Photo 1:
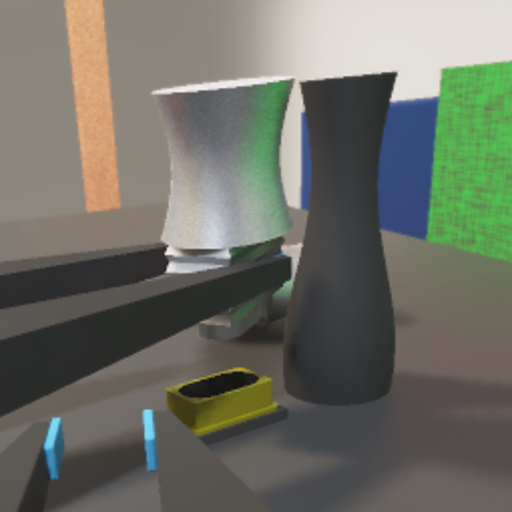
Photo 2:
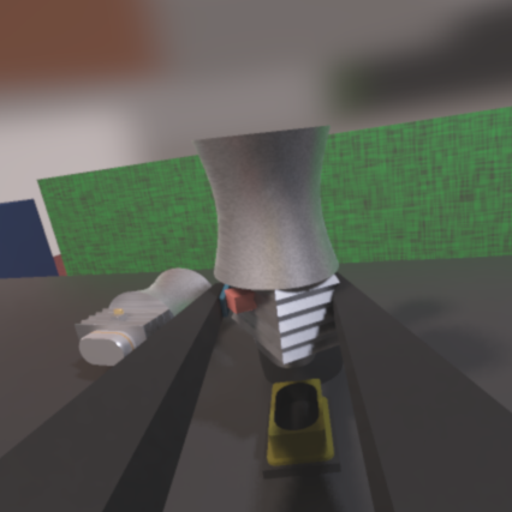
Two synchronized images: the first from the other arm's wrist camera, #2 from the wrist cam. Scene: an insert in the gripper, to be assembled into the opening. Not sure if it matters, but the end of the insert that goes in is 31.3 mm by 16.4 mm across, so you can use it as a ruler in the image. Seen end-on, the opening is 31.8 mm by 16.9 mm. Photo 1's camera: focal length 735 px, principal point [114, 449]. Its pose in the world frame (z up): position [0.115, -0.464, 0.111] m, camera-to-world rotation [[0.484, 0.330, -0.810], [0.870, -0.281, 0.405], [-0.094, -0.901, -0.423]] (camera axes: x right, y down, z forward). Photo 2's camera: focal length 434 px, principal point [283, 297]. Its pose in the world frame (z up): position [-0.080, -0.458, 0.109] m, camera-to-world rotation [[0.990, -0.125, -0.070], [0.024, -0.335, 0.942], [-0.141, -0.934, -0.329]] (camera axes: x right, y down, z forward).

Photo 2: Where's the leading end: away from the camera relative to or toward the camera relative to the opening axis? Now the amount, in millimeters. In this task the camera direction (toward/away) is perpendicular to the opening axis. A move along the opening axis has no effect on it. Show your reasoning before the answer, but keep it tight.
Photo 2: leading end at [284, 349], opening at [296, 404]
Photo 1: leading end at [229, 325], opening at [219, 384]
Let g be the gap along the axis, d the offset away from photo 2's camera, and s the offset to the right in photo 2
s ≈ -1.3 mm
In photo 2 it looks 20.7 mm out along the axis: 0.84 g + 0.55 d = 20.7
In photo 1 it looks 4.6 mm across the axis (right is positive): 0.76 d + 0.65 s = 4.6
Solving: g = 20.0 mm, d = 7.2 mm
Answer: away, 7.2 mm

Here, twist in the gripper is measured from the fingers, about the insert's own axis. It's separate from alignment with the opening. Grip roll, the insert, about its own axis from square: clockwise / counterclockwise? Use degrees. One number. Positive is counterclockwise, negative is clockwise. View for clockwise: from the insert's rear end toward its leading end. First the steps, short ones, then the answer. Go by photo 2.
Across its leading end, its midline runs from [266, 356] to [302, 344]
Square in the fingers, that would run from [264, 351] to [304, 348]
So it's rolled about 28° counterclockwise
Answer: +28

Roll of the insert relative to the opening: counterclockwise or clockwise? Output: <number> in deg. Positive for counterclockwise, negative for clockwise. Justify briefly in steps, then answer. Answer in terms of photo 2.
Across its leading end, its midline runs from [266, 356] to [302, 344]
Matched to the opening, that would run from [264, 351] to [304, 348]
So it's rolled about 28° counterclockwise
Answer: +28

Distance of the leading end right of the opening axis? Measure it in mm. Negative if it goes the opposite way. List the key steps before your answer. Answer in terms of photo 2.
Leading end at [284, 349], opening at [296, 404]
Gap along the axis ≈ 20.1 mm
Pushed straight in, it lands at [291, 394]
Its miss has a component of 3.2 px left
Scale that way ≈ 2.56 px/mm
Offset = 3.2 / 2.56 = 1.2 mm
Answer: -1.2

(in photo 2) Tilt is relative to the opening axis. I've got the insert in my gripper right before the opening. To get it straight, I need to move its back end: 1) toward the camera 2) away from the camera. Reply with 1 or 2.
2

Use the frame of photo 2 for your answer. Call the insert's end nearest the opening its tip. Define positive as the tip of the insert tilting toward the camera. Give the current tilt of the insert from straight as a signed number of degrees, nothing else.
-2

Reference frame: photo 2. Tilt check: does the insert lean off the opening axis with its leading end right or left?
left

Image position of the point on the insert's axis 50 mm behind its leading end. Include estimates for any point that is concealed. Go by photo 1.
[226, 180]

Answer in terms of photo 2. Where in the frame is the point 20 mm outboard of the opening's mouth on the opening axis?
[289, 358]

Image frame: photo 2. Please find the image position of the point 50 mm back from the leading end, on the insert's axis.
[269, 220]

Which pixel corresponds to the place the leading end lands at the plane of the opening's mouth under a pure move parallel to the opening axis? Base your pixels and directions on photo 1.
[231, 378]
